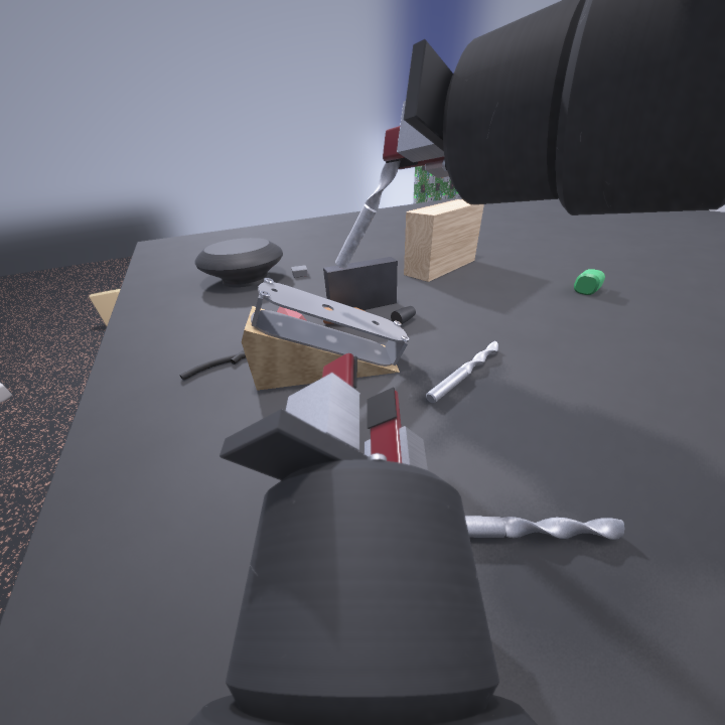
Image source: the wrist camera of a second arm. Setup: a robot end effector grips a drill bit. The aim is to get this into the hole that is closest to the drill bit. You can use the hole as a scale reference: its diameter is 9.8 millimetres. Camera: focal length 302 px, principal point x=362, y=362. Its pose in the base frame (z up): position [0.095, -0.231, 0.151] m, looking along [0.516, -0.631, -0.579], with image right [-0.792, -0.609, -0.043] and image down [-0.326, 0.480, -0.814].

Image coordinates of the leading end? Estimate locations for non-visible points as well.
x=340, y=265

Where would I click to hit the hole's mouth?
x=328, y=307

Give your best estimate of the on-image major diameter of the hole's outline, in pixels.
13 px

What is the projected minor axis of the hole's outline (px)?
5 px

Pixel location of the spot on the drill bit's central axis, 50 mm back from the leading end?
x=376, y=196

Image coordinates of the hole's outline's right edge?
x=334, y=309

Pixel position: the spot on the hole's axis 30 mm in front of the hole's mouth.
x=342, y=270

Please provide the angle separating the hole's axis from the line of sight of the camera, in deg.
68.1°

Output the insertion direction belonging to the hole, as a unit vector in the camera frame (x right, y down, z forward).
[-0.39, 0.79, 0.48]

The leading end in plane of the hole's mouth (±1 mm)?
No

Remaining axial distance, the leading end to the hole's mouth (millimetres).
33 mm

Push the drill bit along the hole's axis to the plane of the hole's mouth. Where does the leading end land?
x=325, y=306

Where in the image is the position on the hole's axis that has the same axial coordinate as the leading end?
x=343, y=267

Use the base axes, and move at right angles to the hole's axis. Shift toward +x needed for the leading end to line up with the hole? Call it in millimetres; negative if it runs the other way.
-2

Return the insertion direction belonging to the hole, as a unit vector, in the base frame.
[0.30, 0.31, -0.90]

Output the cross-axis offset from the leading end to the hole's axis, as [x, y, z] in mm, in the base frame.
[-1.8, -1.1, -1.0]

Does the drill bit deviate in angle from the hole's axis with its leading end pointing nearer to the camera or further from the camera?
Further

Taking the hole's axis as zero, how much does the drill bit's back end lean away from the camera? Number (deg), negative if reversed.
-7.6

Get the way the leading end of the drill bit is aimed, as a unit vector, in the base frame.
[0.46, 0.26, -0.85]
